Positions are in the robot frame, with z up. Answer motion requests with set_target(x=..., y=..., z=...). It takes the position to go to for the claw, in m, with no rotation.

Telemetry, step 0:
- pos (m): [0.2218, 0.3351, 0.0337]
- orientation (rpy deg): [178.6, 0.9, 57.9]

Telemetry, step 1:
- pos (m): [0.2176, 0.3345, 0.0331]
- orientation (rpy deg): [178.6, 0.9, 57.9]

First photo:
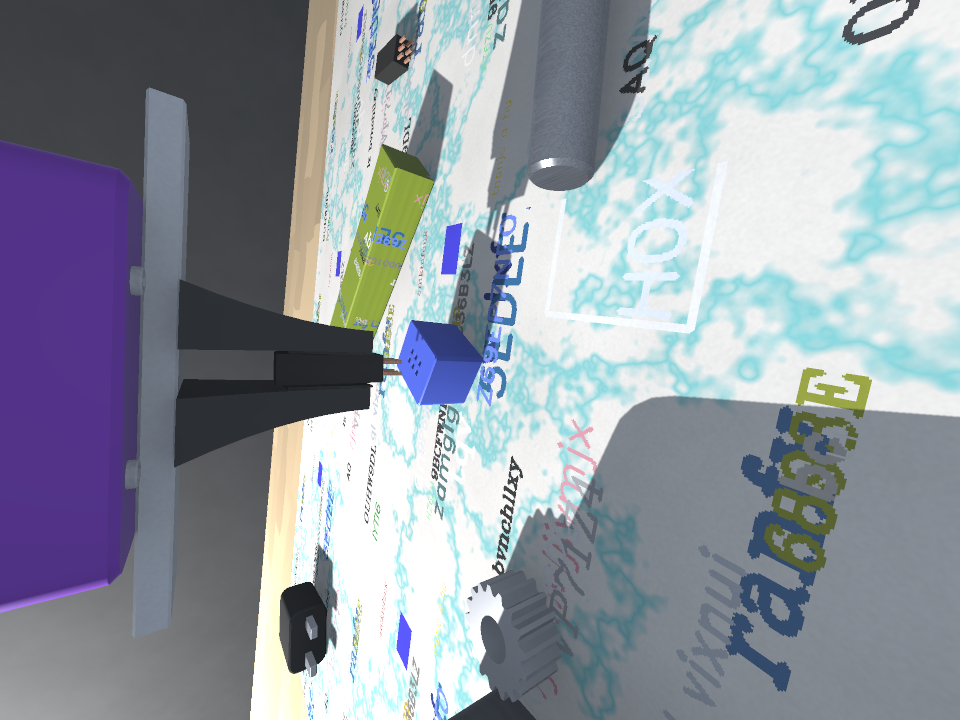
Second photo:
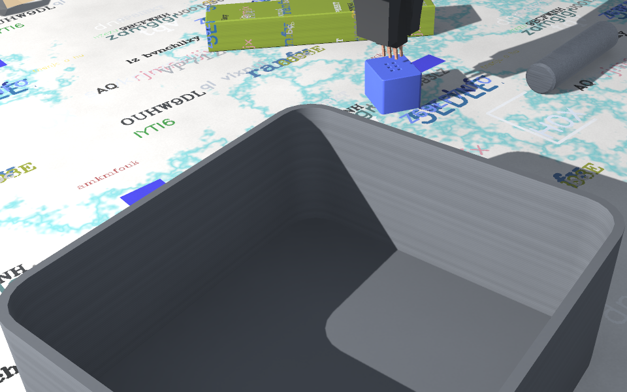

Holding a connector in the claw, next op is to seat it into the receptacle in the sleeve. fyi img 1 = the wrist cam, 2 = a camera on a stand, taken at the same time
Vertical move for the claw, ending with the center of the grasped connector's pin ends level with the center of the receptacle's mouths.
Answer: set_target(x=0.2176, y=0.3345, z=0.0271)
